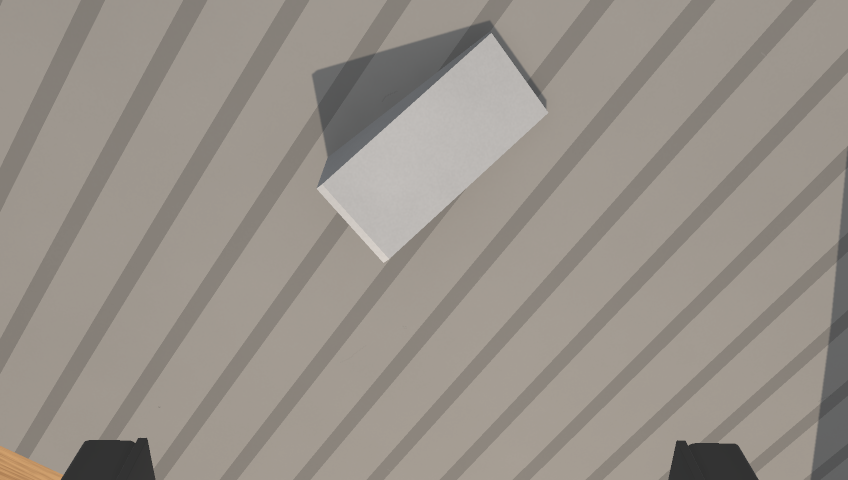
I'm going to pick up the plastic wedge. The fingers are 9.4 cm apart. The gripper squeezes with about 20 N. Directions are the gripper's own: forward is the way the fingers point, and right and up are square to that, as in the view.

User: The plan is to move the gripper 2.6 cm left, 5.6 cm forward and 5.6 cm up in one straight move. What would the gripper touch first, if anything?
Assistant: Nothing

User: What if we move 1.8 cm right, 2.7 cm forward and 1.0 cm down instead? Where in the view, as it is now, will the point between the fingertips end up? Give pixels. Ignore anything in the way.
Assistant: (494, 421)
